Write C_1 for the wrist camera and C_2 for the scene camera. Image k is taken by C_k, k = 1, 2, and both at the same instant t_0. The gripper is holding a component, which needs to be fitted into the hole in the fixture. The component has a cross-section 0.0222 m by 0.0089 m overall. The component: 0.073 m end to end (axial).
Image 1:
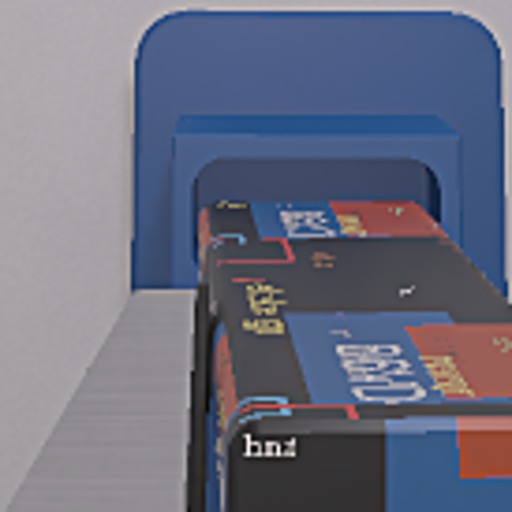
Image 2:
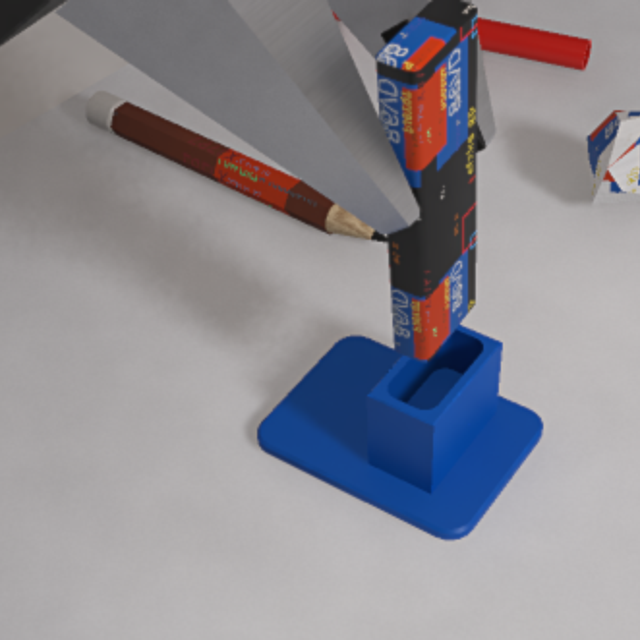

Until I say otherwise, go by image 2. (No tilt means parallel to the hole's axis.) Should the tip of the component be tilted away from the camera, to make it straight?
No
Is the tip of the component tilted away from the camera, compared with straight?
Yes
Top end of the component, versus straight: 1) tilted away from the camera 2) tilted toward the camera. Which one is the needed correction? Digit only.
1
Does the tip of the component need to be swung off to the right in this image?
No.
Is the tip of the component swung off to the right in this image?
Yes.
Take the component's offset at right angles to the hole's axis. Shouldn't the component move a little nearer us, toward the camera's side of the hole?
Yes
